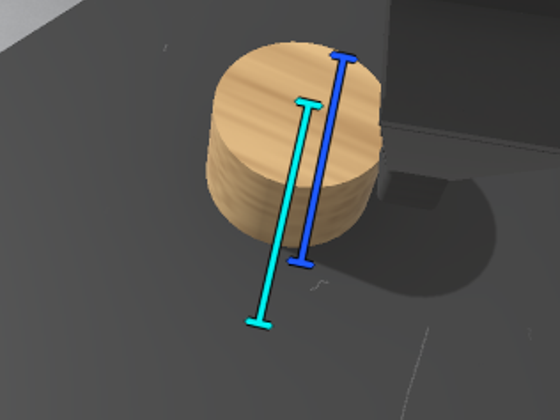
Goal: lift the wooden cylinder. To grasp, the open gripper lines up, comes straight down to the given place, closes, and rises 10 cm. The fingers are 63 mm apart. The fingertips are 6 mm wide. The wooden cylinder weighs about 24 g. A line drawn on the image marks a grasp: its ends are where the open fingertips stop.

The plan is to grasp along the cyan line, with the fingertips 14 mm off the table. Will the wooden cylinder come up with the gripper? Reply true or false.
false
